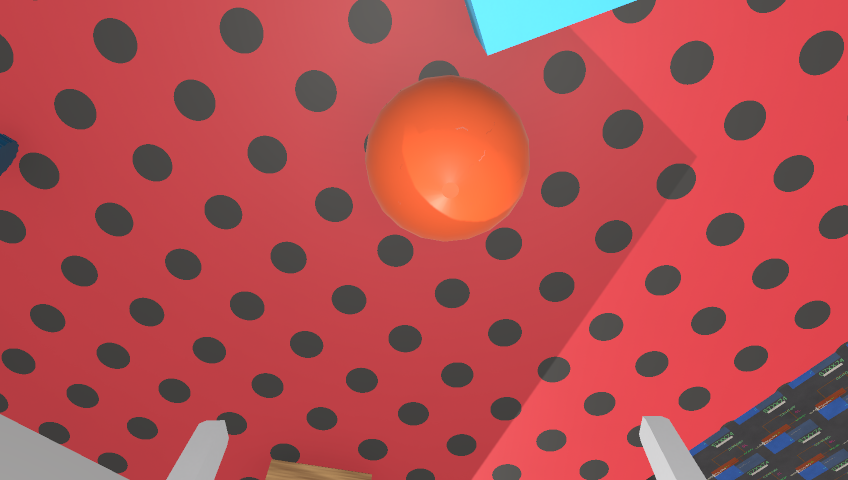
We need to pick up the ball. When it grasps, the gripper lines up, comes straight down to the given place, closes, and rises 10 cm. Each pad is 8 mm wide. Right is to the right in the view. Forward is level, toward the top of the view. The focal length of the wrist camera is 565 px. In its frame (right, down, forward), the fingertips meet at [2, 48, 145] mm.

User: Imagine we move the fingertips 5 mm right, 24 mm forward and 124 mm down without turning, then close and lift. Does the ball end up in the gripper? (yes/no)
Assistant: yes

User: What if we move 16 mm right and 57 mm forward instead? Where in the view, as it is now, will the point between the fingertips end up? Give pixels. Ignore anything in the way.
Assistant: [509, 226]

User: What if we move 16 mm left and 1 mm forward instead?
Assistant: [368, 425]

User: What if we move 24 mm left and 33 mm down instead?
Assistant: [355, 347]

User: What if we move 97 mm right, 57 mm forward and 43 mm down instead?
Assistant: [779, 161]

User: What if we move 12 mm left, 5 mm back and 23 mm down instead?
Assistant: [392, 380]

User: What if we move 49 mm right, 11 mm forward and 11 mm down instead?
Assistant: [616, 365]

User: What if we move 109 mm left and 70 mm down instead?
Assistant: [134, 284]

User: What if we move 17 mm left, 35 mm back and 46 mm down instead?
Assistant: [382, 405]
